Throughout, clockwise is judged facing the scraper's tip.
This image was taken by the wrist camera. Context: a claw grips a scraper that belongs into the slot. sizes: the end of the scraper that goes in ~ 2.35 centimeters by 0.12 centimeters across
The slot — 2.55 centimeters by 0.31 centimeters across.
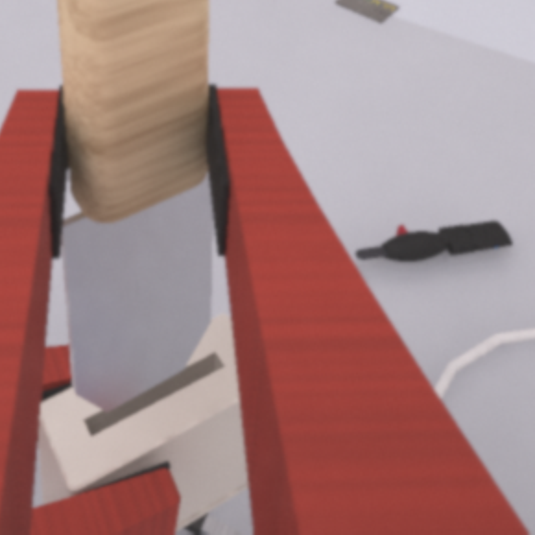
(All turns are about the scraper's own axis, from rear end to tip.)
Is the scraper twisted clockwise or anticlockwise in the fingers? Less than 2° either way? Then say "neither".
clockwise
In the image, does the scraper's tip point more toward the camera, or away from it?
away
